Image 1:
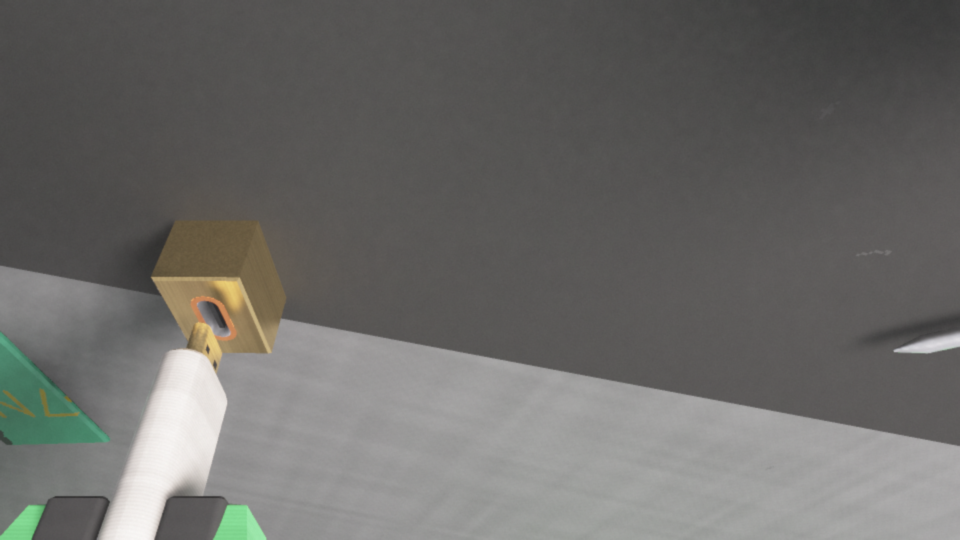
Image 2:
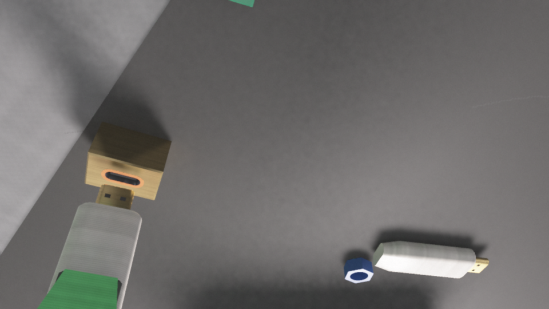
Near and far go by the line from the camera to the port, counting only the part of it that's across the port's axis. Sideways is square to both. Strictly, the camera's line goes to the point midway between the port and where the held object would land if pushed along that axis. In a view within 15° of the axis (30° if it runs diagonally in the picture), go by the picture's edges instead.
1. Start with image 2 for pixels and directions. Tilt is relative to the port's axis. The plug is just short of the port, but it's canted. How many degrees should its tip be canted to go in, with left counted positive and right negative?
-3°
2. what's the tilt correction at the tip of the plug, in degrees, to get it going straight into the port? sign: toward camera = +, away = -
-3°
